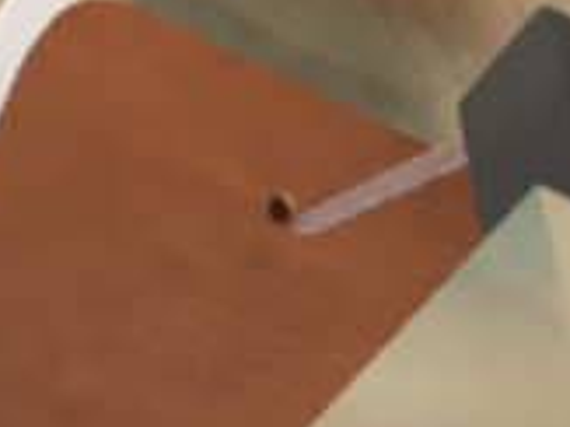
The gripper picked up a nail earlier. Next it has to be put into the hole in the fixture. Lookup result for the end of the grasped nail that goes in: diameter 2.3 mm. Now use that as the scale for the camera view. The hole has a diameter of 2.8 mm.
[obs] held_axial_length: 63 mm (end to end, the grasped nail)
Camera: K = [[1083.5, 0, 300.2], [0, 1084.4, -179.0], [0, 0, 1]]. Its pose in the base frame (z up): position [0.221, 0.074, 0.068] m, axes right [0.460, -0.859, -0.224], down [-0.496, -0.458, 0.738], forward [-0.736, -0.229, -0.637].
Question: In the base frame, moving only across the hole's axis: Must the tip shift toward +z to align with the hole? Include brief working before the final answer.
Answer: Move toward the bottom of the picture ≈ -2.6 mm, along [0.00, -0.69, 0.73]
Move away from the viewer ≈ 1.0 mm, along [0.00, -0.73, -0.69]
z: -2.6 × 0.73 + 1.0 × -0.69 = -2.6 mm
Final answer: no

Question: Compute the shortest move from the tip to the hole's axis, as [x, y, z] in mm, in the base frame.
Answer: [0.0, 1.1, -2.6]

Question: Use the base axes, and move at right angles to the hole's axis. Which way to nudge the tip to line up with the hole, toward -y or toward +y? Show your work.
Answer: Move toward the bottom of the picture ≈ -2.6 mm, along [0.00, -0.69, 0.73]
Move away from the viewer ≈ 1.0 mm, along [0.00, -0.73, -0.69]
y: -2.6 × -0.69 + 1.0 × -0.73 = 1.1 mm
Final answer: +y

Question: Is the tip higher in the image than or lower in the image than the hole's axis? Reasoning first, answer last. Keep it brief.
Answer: Tip at (292, 231), hole at (281, 208)
Gap along the axis ≈ 2.0 mm
Pushed straight in, it lands at (283, 235)
Its miss has a component of 24.9 px toward the bottom of the picture
Scale that way ≈ 9.52 px/mm
Offset = 24.9 / 9.52 = 2.6 mm
Final answer: lower

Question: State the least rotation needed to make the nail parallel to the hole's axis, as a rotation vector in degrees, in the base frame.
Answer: [0, 0, 0]

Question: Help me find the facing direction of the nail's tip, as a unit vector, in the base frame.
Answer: [-1.00, 0.00, 0.00]
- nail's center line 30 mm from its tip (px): (446, 157)
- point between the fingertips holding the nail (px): (556, 81)
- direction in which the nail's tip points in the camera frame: [-0.46, 0.50, 0.74]
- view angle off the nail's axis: 30 deg
